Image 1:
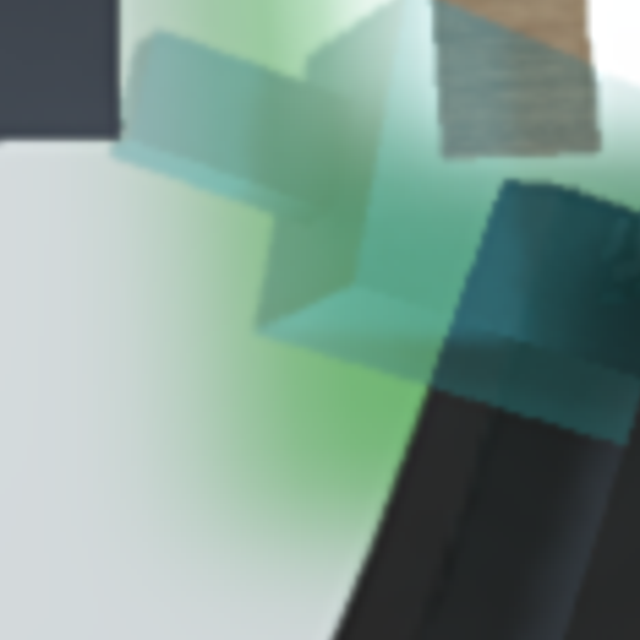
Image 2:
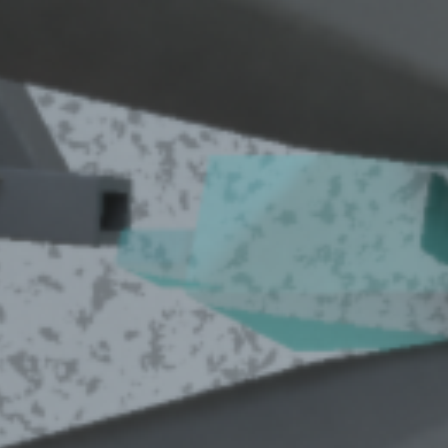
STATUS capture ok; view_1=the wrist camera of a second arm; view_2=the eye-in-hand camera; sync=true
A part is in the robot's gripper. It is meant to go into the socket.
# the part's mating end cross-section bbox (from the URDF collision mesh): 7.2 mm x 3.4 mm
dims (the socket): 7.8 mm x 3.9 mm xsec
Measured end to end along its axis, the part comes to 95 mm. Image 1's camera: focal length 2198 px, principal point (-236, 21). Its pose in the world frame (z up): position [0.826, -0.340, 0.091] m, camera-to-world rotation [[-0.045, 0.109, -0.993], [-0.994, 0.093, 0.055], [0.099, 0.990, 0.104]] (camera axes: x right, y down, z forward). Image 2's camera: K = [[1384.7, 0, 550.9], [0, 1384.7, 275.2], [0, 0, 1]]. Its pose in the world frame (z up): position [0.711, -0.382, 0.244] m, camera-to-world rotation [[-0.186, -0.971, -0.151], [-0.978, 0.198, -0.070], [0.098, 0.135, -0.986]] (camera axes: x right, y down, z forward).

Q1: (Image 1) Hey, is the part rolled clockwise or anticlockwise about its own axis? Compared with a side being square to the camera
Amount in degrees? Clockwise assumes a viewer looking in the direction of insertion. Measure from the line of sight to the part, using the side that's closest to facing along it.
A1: 24.6 degrees clockwise
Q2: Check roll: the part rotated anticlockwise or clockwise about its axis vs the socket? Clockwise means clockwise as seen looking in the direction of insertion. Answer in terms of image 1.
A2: clockwise
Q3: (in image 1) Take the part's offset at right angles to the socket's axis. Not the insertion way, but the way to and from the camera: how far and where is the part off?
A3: 4 mm too far from the camera
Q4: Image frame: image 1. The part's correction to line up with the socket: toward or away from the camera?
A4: Toward
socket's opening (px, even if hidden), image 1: (97, 42)
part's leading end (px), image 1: (131, 91)
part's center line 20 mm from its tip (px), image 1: (443, 203)
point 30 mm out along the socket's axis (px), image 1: (579, 37)
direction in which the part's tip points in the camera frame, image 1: [-0.94, -0.34, -0.11]
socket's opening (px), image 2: (114, 211)
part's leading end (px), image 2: (140, 259)
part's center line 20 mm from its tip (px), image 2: (325, 257)
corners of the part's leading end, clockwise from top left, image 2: (120, 229), (165, 254), (159, 287), (113, 264)
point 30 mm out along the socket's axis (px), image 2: (422, 237)
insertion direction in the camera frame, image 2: [-1.00, -0.08, 0.00]
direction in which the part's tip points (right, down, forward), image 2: [-0.94, 0.01, 0.35]
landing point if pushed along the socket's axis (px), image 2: (101, 256)
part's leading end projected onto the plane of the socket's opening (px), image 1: (70, 92)
